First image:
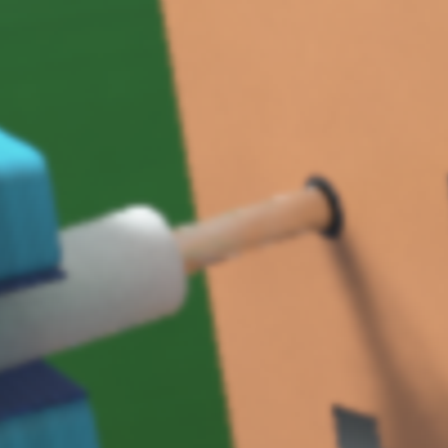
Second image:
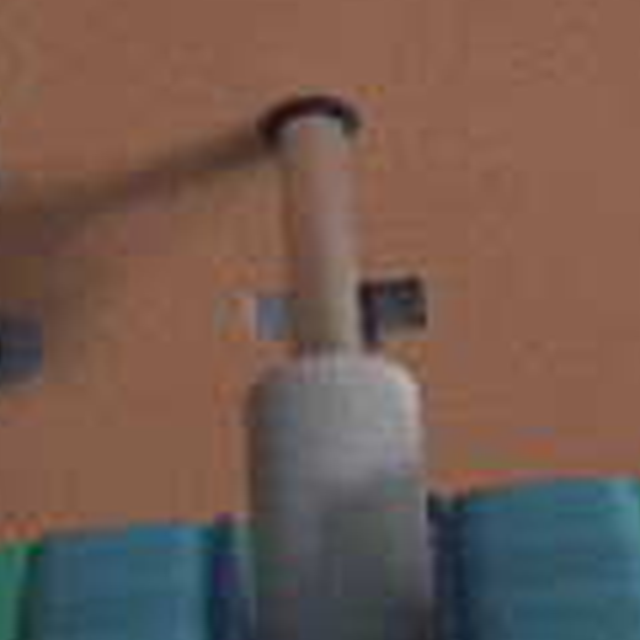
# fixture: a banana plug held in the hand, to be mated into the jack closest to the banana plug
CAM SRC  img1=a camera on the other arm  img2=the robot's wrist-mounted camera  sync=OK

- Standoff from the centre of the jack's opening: 0.2 mm
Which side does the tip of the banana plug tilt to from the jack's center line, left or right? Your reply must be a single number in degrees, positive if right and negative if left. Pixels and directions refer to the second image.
0
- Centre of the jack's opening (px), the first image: (323,207)
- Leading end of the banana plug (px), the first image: (321,206)
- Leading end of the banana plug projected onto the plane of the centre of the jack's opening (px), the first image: (323,206)
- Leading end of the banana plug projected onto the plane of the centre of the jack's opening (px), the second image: (310,123)
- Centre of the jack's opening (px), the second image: (308,123)
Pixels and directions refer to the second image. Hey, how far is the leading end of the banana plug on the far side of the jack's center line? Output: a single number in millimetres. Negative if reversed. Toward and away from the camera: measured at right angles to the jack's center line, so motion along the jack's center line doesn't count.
-0.1
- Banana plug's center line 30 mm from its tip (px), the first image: (34,299)
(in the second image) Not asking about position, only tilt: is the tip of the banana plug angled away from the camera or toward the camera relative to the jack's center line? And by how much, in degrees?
0°
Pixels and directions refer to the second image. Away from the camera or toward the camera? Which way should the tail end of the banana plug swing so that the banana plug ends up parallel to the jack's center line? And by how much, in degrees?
0°
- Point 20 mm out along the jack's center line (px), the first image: (136,267)
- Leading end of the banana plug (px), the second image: (310,125)
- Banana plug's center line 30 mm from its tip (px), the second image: (344,611)
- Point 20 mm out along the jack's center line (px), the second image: (329,429)
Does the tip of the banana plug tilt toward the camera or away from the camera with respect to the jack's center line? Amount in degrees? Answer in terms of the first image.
0°
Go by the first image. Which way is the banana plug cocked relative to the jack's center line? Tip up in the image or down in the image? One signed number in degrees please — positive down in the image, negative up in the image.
0
